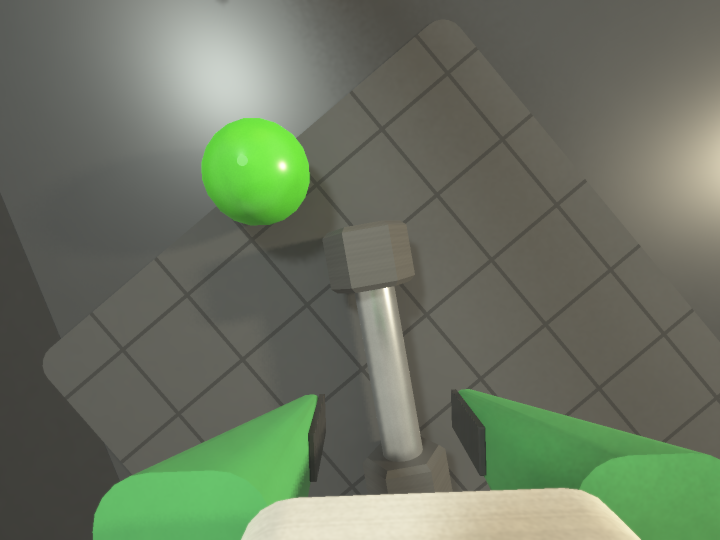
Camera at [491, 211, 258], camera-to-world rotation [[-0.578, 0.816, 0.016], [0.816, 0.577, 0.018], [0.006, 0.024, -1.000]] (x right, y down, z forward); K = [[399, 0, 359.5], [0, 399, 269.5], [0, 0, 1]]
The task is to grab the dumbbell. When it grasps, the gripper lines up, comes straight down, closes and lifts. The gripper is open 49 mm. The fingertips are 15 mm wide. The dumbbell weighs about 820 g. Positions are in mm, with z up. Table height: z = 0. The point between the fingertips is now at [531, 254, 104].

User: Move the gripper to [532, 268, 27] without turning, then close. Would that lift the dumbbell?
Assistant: No.
